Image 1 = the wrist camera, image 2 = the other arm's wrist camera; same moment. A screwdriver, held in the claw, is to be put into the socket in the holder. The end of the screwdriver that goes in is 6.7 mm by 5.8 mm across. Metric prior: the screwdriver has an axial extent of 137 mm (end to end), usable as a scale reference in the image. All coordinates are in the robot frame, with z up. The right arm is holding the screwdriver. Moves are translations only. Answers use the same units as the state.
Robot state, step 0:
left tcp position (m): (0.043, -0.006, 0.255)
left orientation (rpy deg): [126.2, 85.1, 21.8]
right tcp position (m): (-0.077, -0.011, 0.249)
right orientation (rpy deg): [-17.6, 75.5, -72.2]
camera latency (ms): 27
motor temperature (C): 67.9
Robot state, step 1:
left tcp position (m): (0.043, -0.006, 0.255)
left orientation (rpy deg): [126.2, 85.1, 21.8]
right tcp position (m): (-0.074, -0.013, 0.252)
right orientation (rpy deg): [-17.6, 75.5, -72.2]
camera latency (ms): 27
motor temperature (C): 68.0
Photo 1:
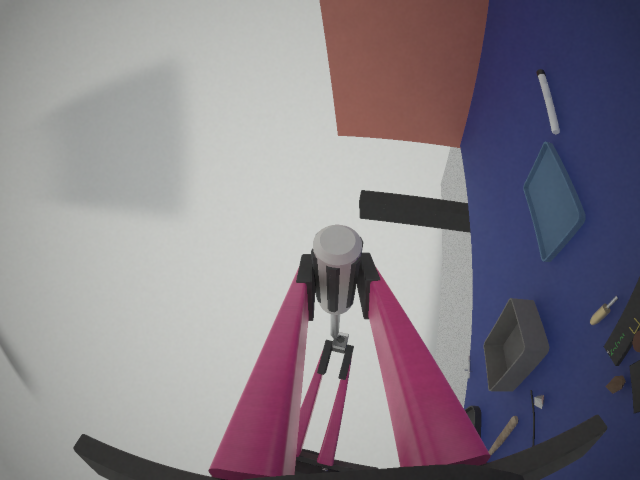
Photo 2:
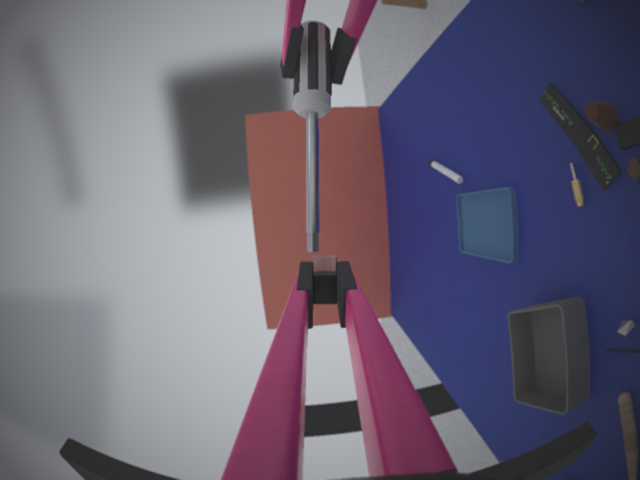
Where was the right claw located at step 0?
(-0.077, -0.011, 0.249)
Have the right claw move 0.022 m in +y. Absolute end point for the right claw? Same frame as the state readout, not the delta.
(-0.074, 0.009, 0.252)
